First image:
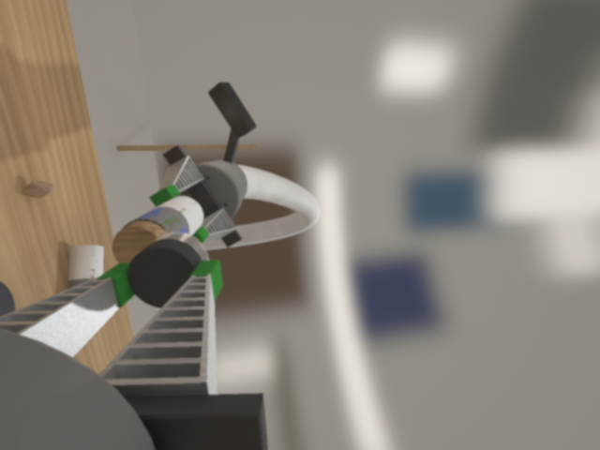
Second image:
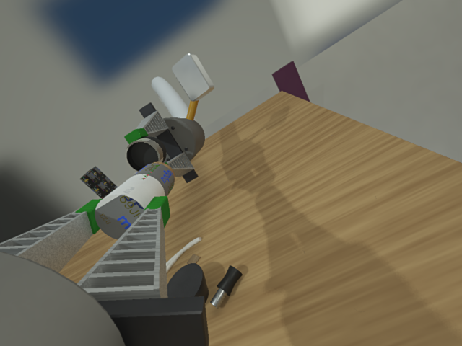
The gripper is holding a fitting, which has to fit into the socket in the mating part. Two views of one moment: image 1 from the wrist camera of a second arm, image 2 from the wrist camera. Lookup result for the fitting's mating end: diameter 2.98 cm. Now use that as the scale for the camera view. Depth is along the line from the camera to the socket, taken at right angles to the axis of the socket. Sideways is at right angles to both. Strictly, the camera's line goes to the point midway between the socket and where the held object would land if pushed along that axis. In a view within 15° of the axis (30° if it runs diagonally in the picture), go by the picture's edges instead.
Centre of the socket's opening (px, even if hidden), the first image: [179, 259]
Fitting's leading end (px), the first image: [138, 250]
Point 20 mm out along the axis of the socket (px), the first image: [189, 247]
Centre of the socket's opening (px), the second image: [142, 157]
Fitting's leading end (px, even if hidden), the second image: [160, 176]
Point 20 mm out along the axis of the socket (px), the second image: [134, 163]
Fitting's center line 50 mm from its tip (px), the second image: [140, 197]
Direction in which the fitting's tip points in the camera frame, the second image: [-0.01, -0.32, 0.95]
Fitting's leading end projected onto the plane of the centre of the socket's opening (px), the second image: [161, 174]
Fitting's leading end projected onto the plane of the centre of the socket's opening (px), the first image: [134, 253]
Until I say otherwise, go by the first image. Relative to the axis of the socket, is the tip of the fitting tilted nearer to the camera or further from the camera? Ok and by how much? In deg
0°
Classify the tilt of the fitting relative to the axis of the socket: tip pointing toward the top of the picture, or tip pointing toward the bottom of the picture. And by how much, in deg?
0°
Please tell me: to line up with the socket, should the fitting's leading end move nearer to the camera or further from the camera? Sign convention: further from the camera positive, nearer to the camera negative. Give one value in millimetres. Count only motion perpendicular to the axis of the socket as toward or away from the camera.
-14.8
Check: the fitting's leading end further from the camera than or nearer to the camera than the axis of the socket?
Further
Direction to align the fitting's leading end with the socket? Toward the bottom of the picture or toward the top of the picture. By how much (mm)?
Down, 19.2 mm
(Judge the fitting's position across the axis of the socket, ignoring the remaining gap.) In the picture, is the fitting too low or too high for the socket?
It's too high in the picture.
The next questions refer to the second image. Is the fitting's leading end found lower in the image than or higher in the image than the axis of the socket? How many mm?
Lower, 17.8 mm
